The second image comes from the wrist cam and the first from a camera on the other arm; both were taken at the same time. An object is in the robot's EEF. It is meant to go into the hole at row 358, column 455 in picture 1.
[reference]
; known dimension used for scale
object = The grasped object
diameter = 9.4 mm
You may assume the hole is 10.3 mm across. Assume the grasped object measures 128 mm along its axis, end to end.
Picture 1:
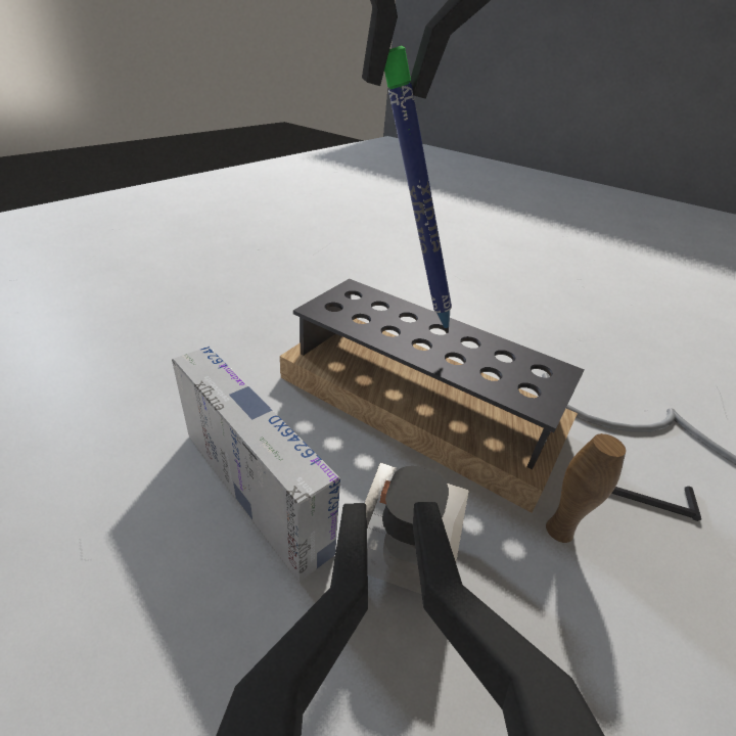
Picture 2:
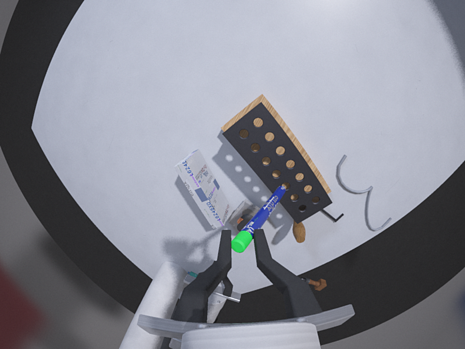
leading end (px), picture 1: (447, 332)
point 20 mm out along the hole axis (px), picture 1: (462, 327)
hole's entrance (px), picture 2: (286, 186)
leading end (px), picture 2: (284, 186)
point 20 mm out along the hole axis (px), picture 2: (287, 194)
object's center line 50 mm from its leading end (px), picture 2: (273, 201)
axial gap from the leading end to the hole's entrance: 12.9 mm
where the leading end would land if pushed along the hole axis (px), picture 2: (283, 181)
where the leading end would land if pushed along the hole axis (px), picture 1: (443, 352)

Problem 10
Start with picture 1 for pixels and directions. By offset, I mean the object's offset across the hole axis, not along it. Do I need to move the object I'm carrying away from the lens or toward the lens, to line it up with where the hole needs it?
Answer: I need to move it toward the lens.

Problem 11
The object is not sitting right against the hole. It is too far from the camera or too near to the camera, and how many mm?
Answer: Too far from the camera, by 3.3 mm.

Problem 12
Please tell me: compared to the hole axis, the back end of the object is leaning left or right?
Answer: left
